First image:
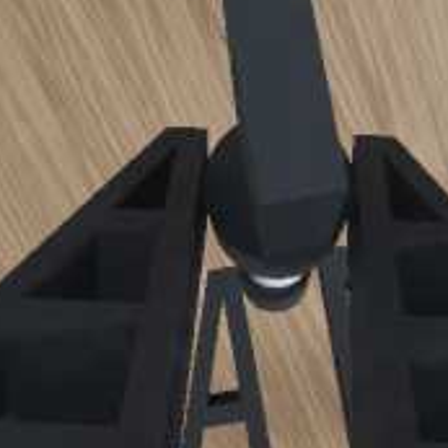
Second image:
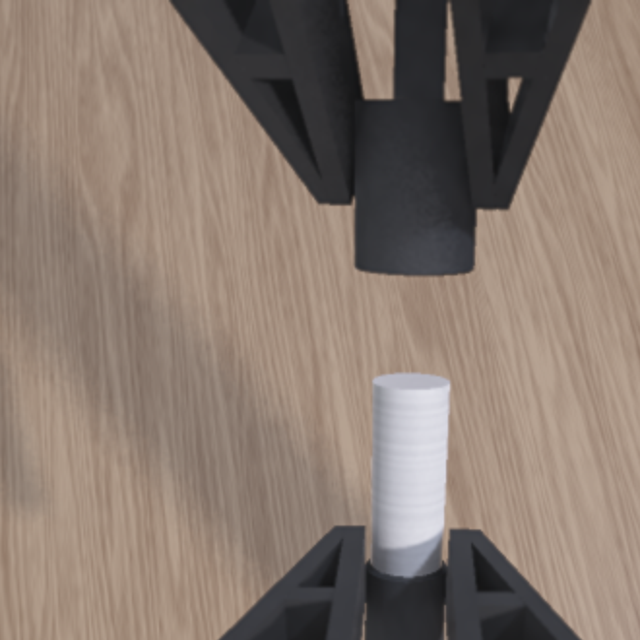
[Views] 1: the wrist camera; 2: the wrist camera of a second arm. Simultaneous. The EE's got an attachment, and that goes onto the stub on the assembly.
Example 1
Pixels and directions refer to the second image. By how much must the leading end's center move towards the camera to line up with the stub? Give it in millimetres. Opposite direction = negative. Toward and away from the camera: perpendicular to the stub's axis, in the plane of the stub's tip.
0.0
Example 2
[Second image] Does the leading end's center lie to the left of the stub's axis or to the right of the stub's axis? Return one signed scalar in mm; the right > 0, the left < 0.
0.0
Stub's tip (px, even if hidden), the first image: [276, 229]
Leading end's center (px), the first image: [277, 213]
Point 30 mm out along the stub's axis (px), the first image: [278, 196]
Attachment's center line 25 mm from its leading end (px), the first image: [278, 180]
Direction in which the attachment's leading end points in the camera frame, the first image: [0.02, 0.18, 0.98]
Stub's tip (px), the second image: [411, 381]
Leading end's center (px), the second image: [414, 269]
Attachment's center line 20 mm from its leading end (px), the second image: [418, 113]
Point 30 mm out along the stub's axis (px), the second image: [417, 161]
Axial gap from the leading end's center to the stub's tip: 15.9 mm
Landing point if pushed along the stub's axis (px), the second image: [411, 381]
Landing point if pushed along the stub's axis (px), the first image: [276, 229]
